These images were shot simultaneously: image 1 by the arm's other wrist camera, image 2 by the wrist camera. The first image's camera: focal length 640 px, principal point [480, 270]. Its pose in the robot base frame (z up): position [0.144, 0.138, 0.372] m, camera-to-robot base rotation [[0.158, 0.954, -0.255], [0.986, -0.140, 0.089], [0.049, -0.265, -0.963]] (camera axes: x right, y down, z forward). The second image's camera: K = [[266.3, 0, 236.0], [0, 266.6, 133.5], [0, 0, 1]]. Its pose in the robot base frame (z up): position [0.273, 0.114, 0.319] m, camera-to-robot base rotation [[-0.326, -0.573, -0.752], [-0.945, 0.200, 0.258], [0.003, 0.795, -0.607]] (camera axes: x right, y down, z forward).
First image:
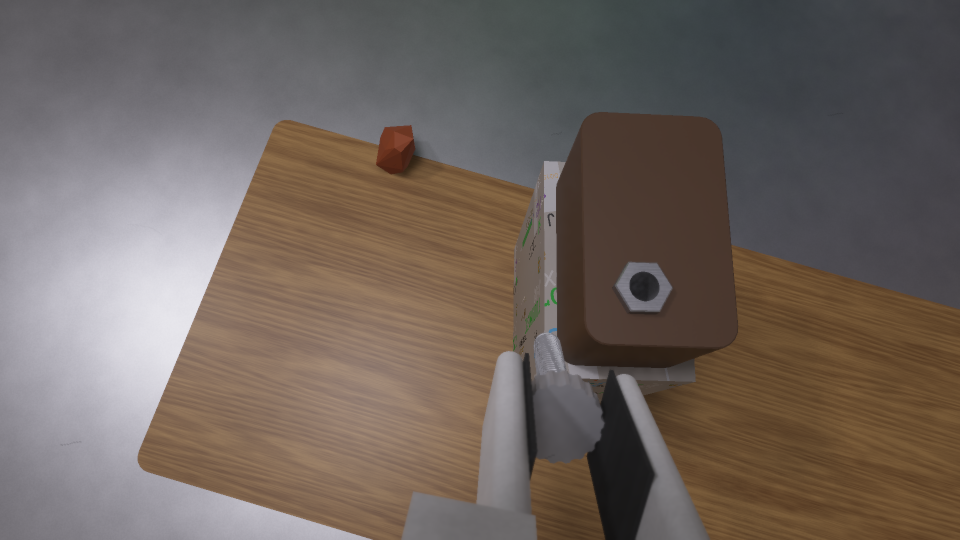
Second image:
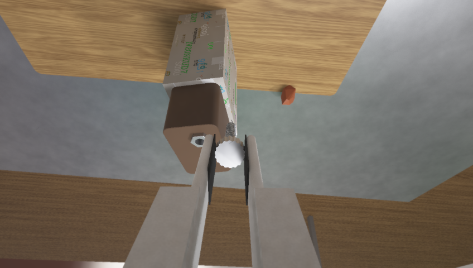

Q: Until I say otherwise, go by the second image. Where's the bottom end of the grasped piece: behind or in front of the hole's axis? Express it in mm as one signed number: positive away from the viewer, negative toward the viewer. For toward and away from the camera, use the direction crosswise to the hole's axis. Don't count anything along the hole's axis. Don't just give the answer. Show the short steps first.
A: The second image: tip at [231, 126], hole at [200, 142]
The first image: tip at [546, 344], hole at [644, 286]
Let g be the gap along the axis, d the offset away from the second image's camera, and s the offset to the right in the second image
s ≈ 24.7 mm
In the second image it looks -14.3 mm out along the axis: 0.82 g + 0.58 d - 0.04 s = -14.3
In the first image it looks -4.6 mm across the axis (down is positive): -0.59 d - 0.81 s = -4.6
Solving: g = 2.2 mm, d = -26.1 mm
Final answer: -26.1
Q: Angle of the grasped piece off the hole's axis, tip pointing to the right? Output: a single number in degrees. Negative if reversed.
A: 3
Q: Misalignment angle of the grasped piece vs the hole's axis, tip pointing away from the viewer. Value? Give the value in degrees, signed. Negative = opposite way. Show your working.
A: If it were straight, the grasped piece would be seen about 51° from end-on
It's seen about 21° from end-on
Its rear end leans 51 - 21 = 30° toward the viewer, so its tip points away from the viewer
Final answer: 30
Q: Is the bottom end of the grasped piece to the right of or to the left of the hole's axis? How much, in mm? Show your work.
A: Tip at [231, 126], hole at [200, 142]
Gap along the axis ≈ 2.0 mm
Pushed straight in, it lands at [231, 124]
Its miss has a component of 29.8 px to the right
Scale that way ≈ 1.21 px/mm
Offset = 29.8 / 1.21 = 24.6 mm
Final answer: 24.6 mm right
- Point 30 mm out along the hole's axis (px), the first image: [678, 258]
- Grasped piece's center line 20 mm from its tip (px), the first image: [551, 372]
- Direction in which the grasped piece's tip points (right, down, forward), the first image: [0.04, -0.25, 0.97]
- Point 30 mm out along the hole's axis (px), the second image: [197, 172]
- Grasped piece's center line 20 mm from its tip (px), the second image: [230, 136]
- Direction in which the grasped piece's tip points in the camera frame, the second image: [0.00, -0.38, 0.92]
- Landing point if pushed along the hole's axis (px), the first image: [545, 345]
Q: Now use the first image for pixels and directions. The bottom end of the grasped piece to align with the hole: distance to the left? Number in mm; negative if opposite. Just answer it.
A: -30.7
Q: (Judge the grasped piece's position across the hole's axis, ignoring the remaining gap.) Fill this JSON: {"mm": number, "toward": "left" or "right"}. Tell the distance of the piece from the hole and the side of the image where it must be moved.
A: {"mm": 30.7, "toward": "right"}
